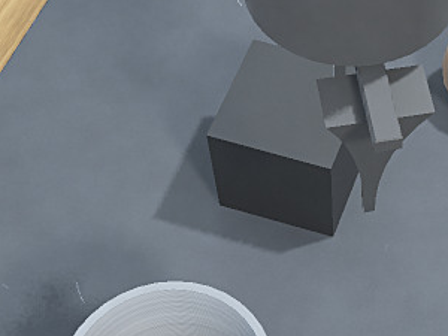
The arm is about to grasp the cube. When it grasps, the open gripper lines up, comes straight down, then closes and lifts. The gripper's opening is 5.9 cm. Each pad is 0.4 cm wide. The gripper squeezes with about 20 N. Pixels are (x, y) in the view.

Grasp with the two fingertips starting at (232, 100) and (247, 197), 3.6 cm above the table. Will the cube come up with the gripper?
No
